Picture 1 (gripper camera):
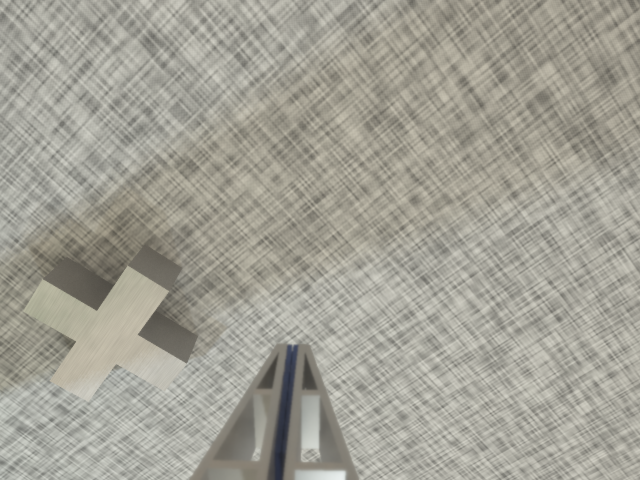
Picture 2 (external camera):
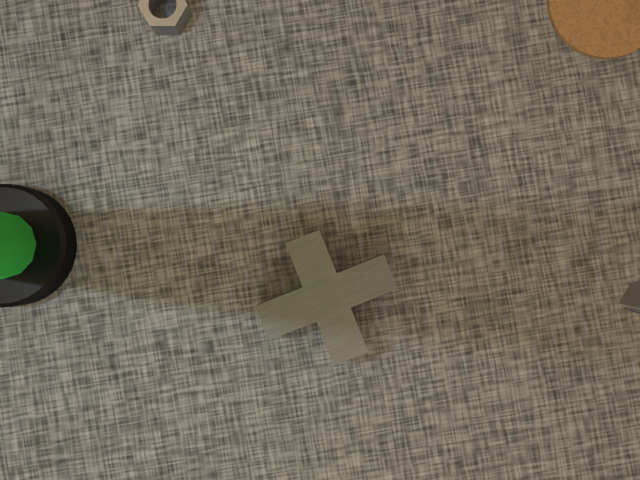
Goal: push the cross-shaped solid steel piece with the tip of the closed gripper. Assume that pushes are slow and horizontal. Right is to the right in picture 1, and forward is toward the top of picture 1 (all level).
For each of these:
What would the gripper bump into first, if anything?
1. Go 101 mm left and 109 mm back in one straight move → Nothing
